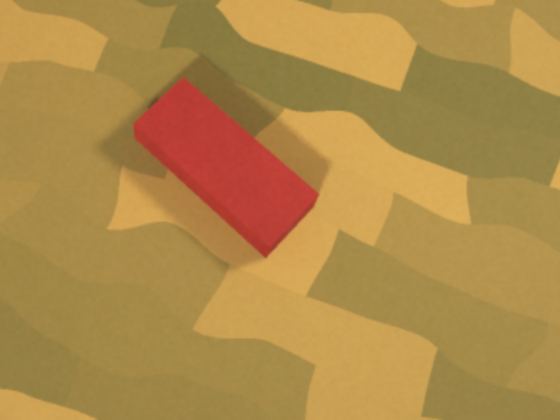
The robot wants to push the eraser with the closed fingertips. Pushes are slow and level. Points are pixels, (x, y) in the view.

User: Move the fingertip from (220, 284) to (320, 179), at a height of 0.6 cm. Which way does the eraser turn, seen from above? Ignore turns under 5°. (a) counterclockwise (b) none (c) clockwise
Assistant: a
